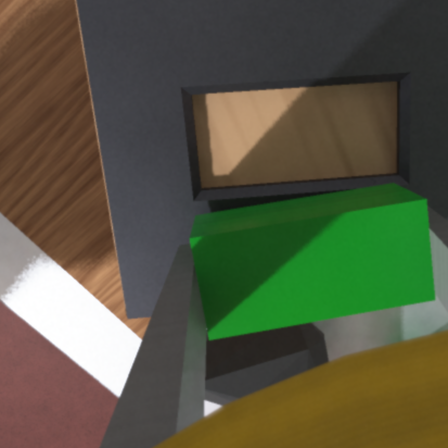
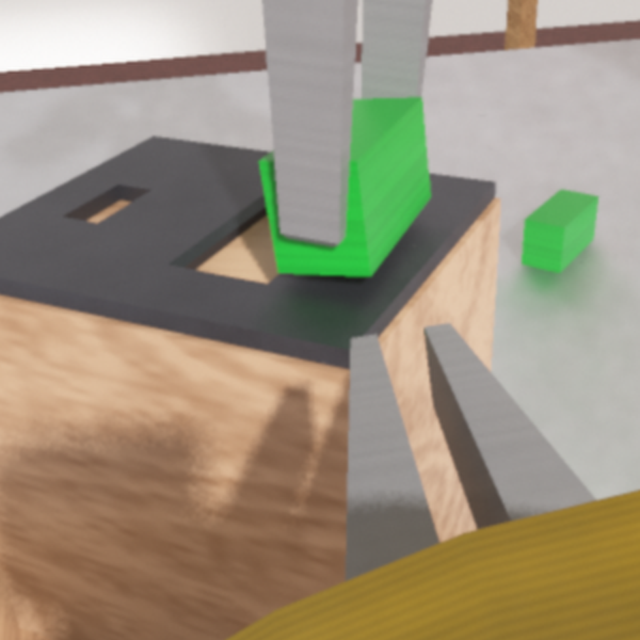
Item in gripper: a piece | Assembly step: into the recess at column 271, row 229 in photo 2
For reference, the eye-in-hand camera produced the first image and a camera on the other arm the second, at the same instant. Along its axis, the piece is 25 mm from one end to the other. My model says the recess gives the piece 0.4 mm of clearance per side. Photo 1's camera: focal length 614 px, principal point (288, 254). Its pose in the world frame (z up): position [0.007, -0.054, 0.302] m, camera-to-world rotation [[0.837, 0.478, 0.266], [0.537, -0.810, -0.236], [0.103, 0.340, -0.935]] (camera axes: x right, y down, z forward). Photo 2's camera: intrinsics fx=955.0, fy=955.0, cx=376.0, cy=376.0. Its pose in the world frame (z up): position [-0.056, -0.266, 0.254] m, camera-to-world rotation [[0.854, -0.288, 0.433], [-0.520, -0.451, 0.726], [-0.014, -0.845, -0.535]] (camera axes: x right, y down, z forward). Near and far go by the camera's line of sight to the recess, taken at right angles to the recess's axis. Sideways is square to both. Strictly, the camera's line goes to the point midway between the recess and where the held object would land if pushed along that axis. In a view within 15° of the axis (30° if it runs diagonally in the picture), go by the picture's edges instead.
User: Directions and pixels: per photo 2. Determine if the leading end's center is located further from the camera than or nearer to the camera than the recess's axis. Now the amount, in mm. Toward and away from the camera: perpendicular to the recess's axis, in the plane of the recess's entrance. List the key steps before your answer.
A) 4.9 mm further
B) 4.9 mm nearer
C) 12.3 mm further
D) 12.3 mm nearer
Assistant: Leading end at (359, 232), recess at (271, 229)
Gap along the axis ≈ 3.7 mm
Pushed straight in, it lands at (360, 246)
Its miss has a component of 20.9 px nearer to the camera
Scale that way ≈ 1.7 px/mm
Offset = 20.9 / 1.7 = 12.3 mm
=> D
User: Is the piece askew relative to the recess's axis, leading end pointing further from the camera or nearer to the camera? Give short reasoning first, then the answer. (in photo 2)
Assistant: If it were straight, the piece would be seen about 66° from end-on
It's seen about 69° from end-on
Its rear end leans 69 - 66 = 3° further from the camera, so its leading end points nearer to the camera
=> nearer
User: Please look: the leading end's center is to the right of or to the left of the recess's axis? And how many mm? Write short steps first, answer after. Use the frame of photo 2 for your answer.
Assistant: Leading end at (359, 232), recess at (271, 229)
Gap along the axis ≈ 3.7 mm
Pushed straight in, it lands at (360, 246)
Its miss has a component of 87.5 px to the right
Scale that way ≈ 4.14 px/mm
Offset = 87.5 / 4.14 = 21.1 mm
=> 21.1 mm right
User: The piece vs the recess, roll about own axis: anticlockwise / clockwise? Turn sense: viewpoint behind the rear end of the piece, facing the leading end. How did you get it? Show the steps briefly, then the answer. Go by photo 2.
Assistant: Across its leading end, its midline runs from (317, 231) to (403, 233)
Matched to the recess, that would run from (319, 230) to (402, 234)
So it's rolled about 5° anticlockwise
=> anticlockwise
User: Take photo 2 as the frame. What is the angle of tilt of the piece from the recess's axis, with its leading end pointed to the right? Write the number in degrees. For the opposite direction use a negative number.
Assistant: 5
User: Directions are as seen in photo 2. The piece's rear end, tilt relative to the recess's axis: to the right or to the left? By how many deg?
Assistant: 5° left
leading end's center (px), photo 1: (301, 242)
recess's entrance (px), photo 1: (300, 138)
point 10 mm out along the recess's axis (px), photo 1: (305, 145)
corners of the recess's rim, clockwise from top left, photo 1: (190, 95), (402, 81), (401, 177), (201, 192)
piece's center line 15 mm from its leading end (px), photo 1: (310, 258)
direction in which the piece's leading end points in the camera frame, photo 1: [-0.10, -0.24, 0.97]
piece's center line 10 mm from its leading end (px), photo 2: (354, 191)
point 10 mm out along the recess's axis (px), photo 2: (268, 191)
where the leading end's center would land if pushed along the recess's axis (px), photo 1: (300, 237)
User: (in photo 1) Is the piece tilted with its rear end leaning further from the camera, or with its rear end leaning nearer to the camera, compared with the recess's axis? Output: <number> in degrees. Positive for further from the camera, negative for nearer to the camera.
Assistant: -5
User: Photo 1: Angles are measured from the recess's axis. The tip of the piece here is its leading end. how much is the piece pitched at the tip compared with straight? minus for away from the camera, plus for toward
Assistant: -5°
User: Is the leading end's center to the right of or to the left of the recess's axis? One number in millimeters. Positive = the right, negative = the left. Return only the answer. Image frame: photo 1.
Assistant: -10.7
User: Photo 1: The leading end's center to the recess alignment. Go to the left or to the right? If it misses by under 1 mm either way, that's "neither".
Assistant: right
